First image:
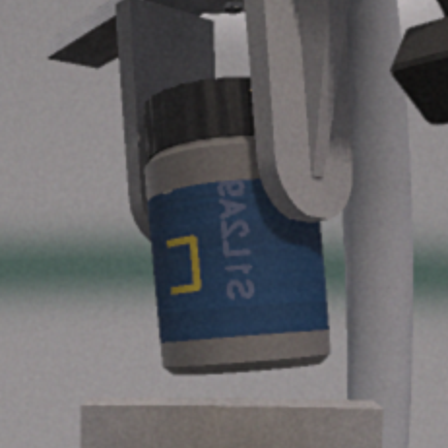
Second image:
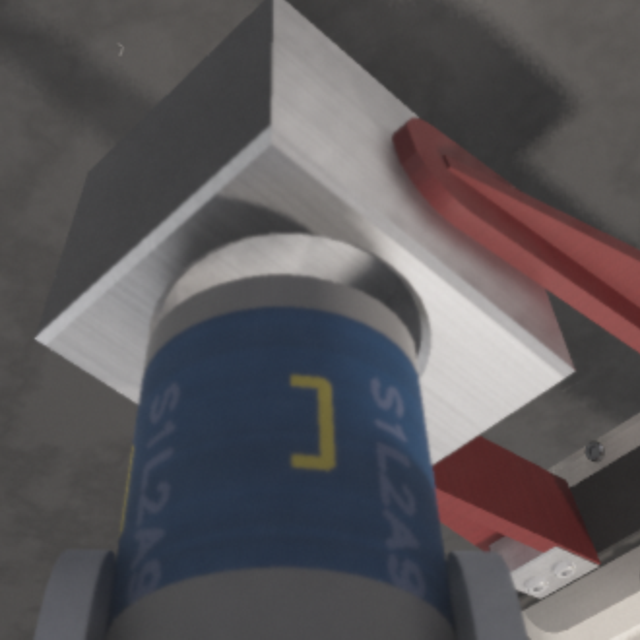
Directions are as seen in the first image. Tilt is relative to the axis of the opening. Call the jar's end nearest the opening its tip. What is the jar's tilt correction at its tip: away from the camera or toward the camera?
The tip needs 5° toward the camera.
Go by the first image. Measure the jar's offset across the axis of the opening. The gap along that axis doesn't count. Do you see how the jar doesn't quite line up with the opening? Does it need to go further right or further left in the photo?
It needs to go further left.
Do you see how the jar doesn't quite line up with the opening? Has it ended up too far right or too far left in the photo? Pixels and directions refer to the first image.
It's ended up too far right.
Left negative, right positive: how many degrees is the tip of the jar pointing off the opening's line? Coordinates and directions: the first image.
5°
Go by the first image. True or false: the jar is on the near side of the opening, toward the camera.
False
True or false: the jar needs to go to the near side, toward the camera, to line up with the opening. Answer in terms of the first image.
True
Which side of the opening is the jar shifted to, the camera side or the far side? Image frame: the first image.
The far side, 4 mm.
